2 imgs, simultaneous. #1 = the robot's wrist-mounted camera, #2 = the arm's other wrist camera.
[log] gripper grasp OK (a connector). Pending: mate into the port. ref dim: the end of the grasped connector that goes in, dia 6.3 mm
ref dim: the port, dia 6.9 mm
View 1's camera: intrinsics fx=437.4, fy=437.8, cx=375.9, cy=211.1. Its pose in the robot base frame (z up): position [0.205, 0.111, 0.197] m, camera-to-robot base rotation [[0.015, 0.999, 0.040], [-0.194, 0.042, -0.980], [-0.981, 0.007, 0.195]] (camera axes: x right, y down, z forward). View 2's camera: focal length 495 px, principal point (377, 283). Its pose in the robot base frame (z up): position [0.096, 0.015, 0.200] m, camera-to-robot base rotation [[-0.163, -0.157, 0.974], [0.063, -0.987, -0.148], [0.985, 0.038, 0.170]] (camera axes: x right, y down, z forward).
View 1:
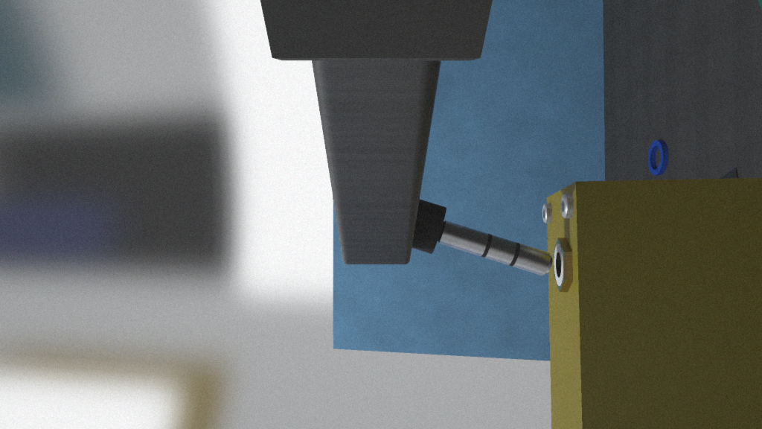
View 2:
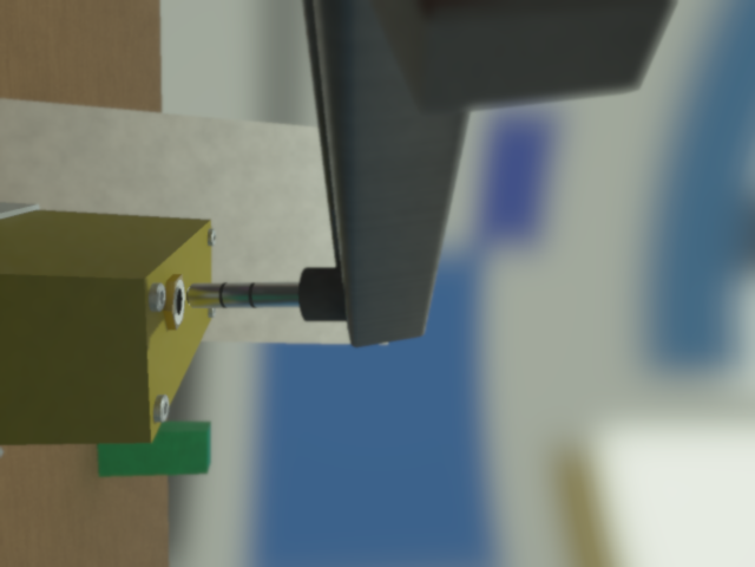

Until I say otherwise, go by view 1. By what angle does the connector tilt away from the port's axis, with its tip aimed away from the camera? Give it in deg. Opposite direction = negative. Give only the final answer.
9
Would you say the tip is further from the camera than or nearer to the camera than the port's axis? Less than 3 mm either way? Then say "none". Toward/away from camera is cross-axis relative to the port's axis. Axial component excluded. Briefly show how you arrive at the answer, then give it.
View 1: tip at (548, 265), port at (558, 264)
View 2: tip at (190, 295), port at (179, 301)
Let g be the gap along the axis, d the offset away from view 1's camera, and s the offset downward in view 1
s ≈ 0.1 mm
In view 1 it looks 2.4 mm out along the axis: 0.98 g + 0.2 d = 2.4
In view 2 it looks -1.6 mm across the axis (down is positive): 0.94 d - 0.35 s = -1.6
Solving: g = 2.8 mm, d = -1.7 mm
=> none
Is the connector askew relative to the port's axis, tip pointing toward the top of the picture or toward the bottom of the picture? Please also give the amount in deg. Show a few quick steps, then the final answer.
Tip at (548, 265)
30 mm back along its center line: (438, 230)
If it were straight, that would be at (433, 263)
The difference has a component of 32.1 px toward the top of the picture
At about 3.69 px/mm, that's 32.1 / 3.69 = 8.7 mm
Its back end leans asin(8.7 / 30) = 17° that way, so its tip points toward the bottom of the picture
=> Down, 17 deg
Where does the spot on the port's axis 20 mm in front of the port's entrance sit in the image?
(481, 263)
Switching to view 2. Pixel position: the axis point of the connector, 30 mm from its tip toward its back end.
(306, 294)
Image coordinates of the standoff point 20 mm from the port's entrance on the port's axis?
(261, 304)
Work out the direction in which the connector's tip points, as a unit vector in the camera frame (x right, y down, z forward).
[-0.99, 0.01, 0.16]
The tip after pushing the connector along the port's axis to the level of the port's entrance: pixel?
(179, 295)
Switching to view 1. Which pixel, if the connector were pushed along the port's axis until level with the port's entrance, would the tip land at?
(559, 265)
